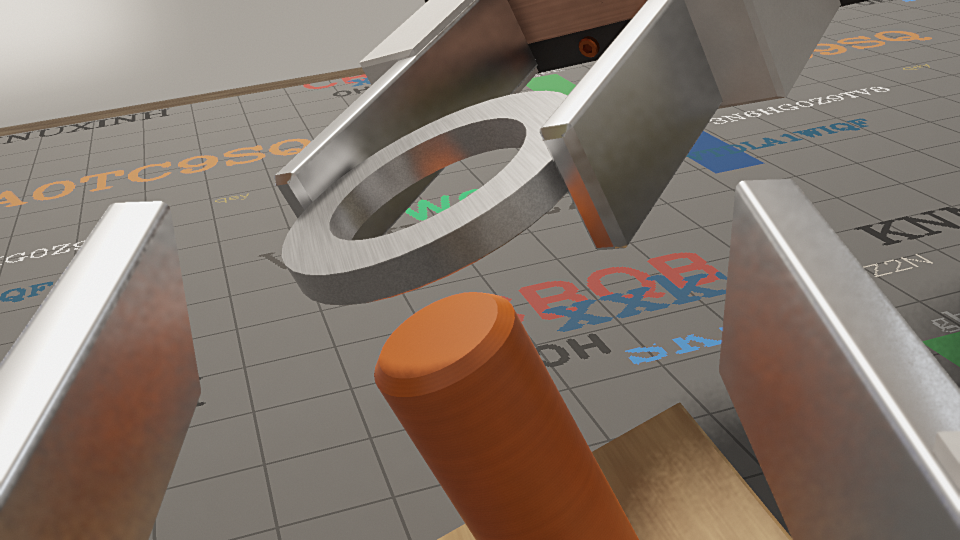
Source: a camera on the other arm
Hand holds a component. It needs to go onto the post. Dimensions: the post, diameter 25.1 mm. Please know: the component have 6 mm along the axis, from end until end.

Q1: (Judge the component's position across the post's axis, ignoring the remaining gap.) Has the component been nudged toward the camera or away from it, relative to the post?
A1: Away from it
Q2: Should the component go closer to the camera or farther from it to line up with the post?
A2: Closer
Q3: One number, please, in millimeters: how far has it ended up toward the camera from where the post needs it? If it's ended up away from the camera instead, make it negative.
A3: -19 mm
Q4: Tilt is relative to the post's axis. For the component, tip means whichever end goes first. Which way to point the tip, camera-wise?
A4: Away from the camera.
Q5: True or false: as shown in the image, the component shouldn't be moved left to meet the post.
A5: False
